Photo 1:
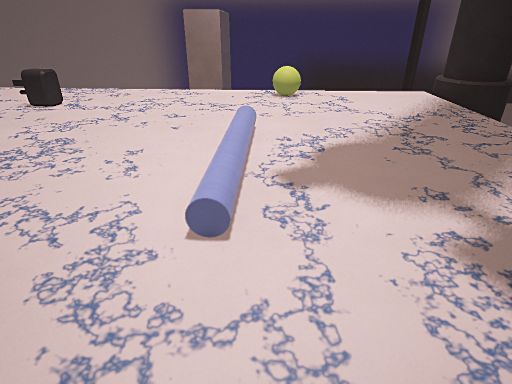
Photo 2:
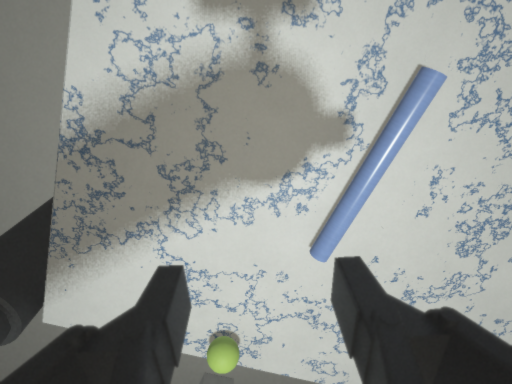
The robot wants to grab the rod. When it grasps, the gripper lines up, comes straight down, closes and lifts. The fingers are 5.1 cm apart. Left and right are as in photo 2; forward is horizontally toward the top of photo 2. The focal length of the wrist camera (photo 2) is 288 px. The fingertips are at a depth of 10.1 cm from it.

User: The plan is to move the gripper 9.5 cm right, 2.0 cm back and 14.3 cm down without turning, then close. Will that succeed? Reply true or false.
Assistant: true

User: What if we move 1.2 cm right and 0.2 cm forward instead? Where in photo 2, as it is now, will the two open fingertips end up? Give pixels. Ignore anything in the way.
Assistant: (221, 281) and (366, 274)

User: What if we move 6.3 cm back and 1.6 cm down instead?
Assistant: (207, 358) and (309, 353)
